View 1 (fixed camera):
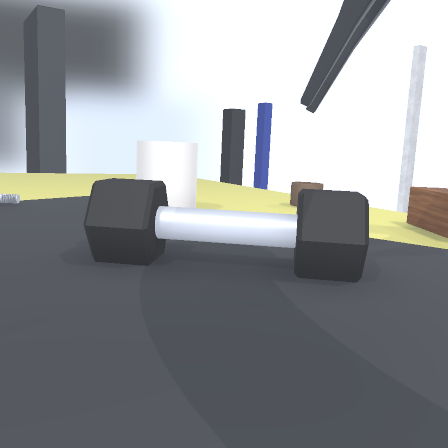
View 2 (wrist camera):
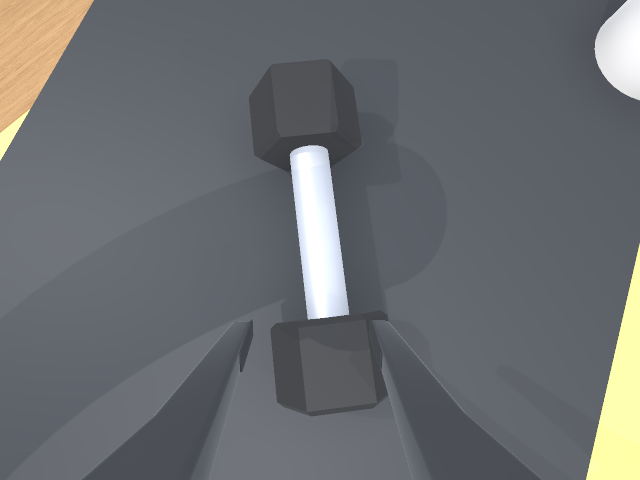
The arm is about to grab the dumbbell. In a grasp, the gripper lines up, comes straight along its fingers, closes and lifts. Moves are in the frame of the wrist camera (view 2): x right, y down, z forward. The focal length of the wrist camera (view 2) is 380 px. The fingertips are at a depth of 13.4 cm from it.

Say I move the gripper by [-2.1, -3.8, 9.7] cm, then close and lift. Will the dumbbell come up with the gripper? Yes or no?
No

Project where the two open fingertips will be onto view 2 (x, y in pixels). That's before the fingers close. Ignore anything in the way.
[247, 229] and [314, 229]

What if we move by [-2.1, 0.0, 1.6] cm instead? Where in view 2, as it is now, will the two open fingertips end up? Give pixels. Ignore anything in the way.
[207, 318] and [310, 317]

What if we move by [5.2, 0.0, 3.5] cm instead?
[383, 309] and [474, 309]
